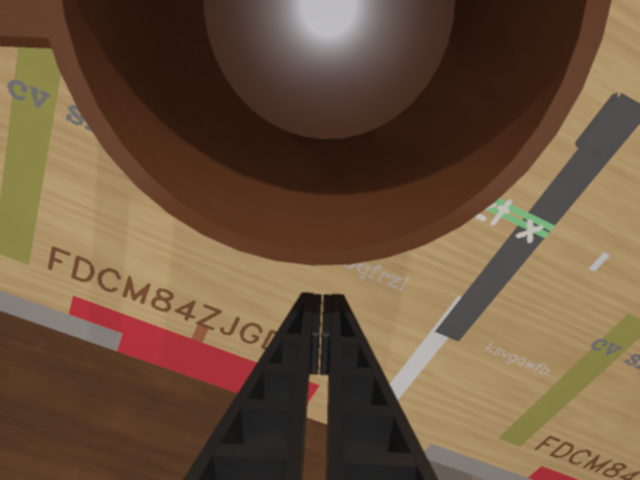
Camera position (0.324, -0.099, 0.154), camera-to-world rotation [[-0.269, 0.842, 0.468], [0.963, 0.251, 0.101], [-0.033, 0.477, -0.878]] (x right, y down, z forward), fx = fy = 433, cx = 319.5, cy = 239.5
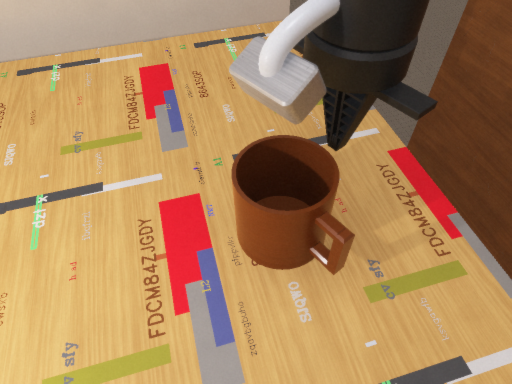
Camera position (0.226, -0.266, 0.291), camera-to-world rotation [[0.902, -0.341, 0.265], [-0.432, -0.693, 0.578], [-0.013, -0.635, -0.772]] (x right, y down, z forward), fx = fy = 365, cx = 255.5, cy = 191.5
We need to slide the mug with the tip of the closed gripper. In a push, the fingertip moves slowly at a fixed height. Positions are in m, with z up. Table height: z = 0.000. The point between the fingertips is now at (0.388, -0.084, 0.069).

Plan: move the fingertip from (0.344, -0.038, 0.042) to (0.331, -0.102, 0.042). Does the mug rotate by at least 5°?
No.
